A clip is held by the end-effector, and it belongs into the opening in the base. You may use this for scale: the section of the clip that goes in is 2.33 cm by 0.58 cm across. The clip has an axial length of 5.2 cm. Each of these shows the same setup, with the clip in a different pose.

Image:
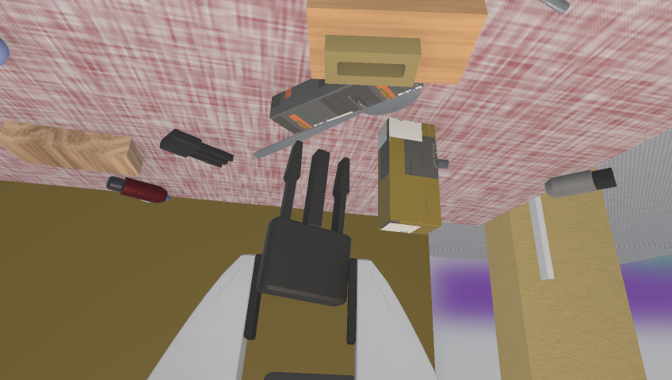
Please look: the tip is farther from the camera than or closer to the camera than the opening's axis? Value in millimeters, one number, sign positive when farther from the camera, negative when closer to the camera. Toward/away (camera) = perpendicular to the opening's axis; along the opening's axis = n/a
18
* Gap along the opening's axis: 24 mm

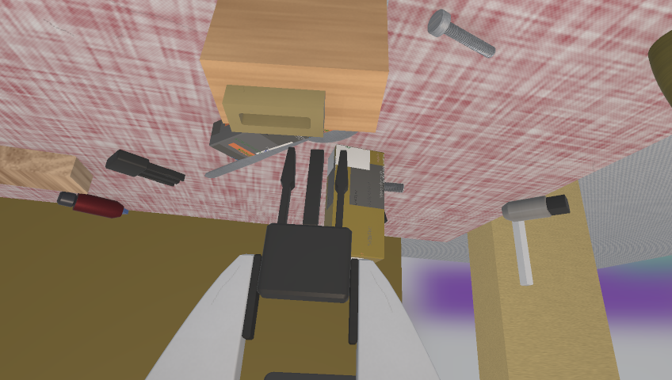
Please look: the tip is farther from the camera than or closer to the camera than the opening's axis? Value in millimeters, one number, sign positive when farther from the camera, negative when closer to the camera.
11
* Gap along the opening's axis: 3 mm
